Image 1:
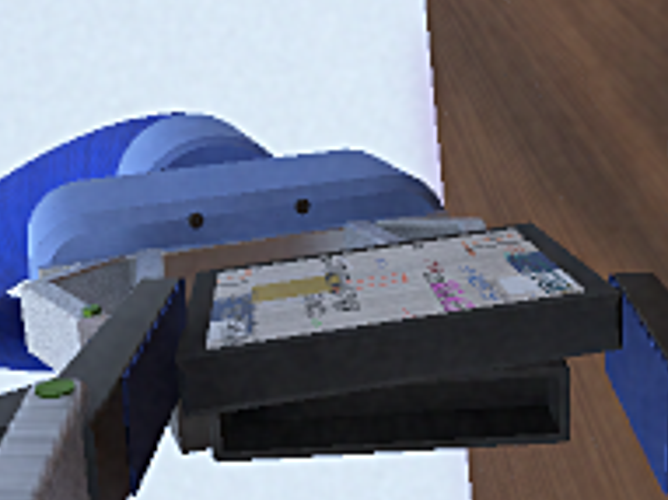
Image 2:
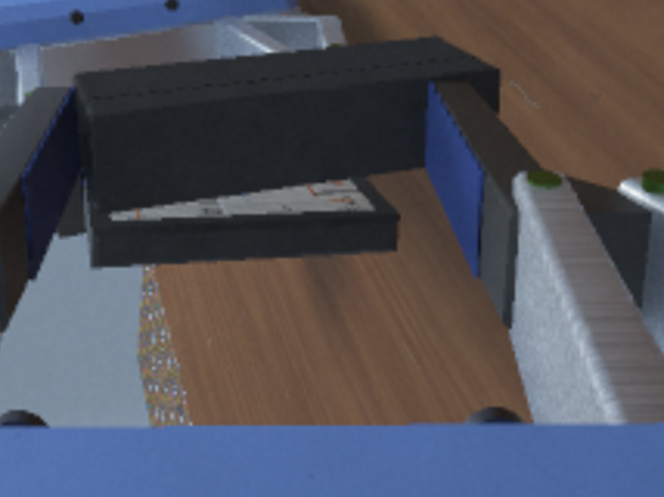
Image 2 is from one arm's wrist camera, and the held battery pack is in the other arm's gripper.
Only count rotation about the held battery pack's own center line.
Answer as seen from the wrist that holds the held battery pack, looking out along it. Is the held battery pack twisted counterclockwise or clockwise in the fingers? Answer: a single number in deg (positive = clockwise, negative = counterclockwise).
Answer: -7

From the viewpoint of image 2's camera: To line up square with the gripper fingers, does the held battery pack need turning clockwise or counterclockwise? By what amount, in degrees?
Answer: Counterclockwise, 7°
